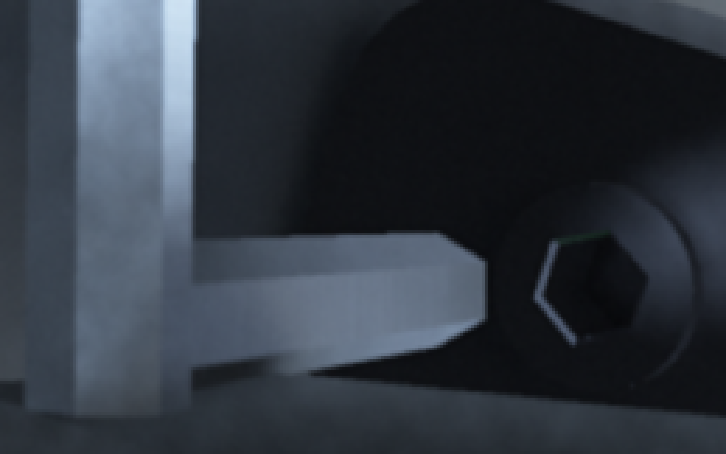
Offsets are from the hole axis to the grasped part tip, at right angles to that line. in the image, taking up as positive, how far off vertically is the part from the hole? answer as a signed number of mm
+1.6 mm
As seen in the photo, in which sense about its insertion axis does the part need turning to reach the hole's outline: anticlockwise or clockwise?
clockwise
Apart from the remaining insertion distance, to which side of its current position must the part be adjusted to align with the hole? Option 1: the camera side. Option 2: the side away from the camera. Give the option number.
1
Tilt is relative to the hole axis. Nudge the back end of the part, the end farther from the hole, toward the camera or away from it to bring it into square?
Away from it
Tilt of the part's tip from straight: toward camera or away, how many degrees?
Away, 9°
